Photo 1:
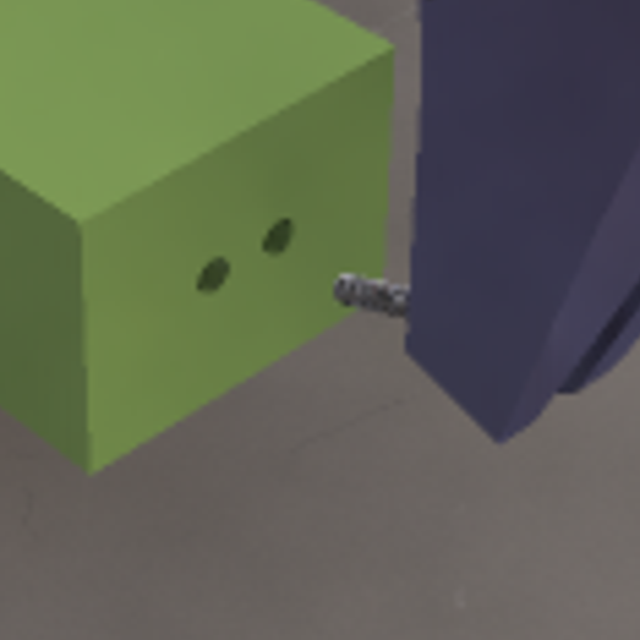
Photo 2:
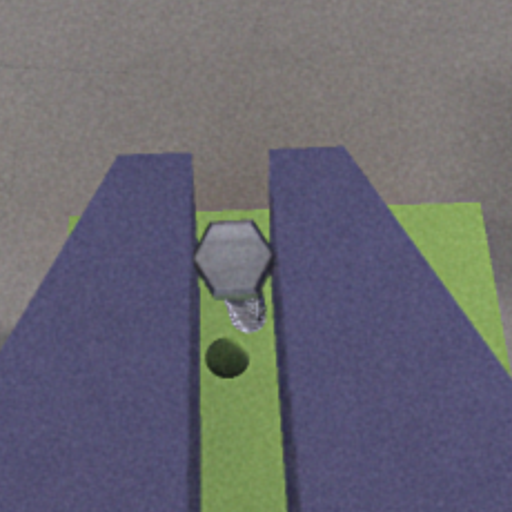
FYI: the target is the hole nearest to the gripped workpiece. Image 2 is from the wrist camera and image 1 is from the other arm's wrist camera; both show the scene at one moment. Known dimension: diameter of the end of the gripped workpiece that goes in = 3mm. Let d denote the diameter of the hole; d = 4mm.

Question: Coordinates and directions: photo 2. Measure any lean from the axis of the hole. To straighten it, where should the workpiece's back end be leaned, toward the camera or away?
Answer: It should be leaned away from the camera.

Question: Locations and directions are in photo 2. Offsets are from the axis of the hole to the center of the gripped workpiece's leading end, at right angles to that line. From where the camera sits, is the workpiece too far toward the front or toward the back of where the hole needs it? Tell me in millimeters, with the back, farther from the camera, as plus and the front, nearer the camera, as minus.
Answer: -1 mm

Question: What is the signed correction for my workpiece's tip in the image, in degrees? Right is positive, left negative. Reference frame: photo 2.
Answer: -2°

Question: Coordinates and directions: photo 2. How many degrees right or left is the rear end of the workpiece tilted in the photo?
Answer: 2° left.

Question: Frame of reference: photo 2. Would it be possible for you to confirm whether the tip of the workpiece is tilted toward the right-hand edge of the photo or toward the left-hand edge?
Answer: It is tilted toward the right-hand edge.

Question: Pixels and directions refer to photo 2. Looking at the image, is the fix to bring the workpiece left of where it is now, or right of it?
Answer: The fix is to bring it left.

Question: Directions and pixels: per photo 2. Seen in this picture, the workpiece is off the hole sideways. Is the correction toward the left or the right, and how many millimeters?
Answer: Toward the left, 2 mm
